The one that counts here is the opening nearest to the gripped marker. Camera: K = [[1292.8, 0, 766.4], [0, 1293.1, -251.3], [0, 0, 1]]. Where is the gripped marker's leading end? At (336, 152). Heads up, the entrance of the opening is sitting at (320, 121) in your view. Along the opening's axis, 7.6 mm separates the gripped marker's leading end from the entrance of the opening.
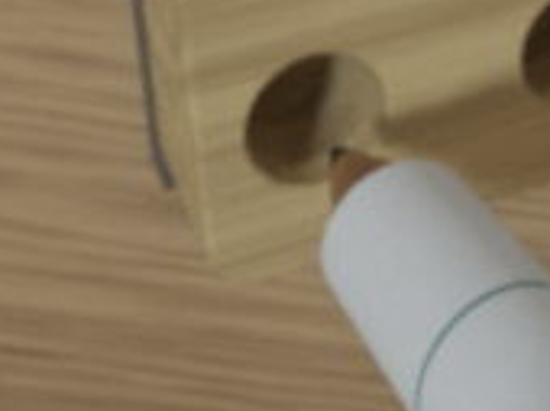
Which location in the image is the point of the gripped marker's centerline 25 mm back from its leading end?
(404, 240)
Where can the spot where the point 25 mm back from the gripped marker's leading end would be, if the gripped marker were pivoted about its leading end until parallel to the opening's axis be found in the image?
(401, 244)
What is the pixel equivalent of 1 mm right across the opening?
8.1
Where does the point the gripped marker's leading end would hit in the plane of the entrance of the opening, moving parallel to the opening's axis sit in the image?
(319, 128)
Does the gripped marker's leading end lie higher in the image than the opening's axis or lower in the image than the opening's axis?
Lower
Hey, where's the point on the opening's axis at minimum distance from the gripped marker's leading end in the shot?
(337, 144)
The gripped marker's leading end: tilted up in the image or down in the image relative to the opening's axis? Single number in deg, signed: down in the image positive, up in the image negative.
0.8
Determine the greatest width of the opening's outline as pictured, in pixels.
152
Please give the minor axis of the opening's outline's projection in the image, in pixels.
122
